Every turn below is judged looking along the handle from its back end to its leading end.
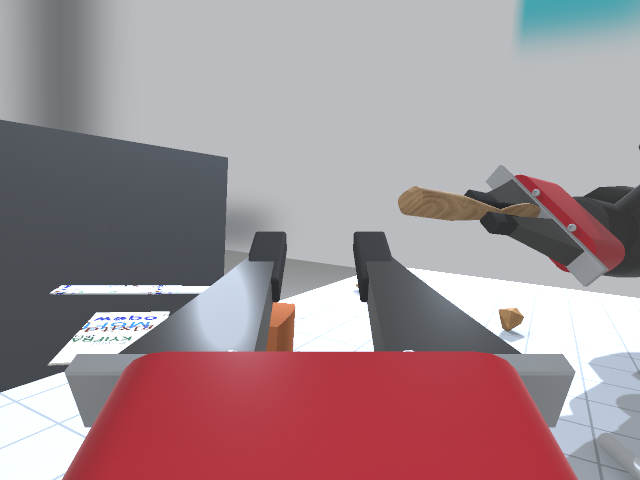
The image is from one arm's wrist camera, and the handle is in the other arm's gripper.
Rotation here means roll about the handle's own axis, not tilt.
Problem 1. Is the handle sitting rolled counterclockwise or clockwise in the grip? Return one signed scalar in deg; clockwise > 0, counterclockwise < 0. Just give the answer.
-13
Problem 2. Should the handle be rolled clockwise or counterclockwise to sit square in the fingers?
clockwise
